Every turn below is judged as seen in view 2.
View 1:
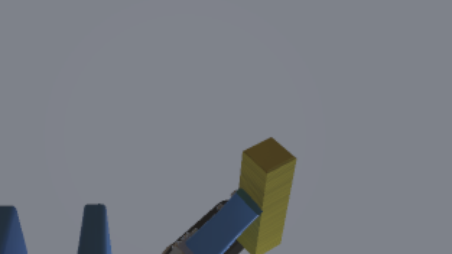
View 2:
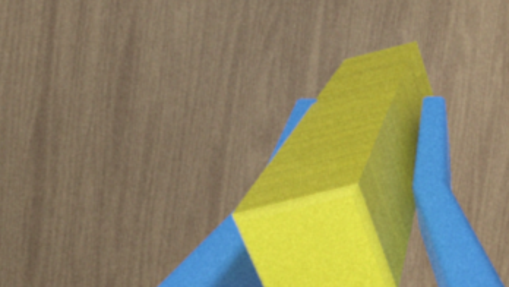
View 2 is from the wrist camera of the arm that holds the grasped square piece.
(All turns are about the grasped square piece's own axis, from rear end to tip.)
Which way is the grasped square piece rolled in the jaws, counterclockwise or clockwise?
counterclockwise
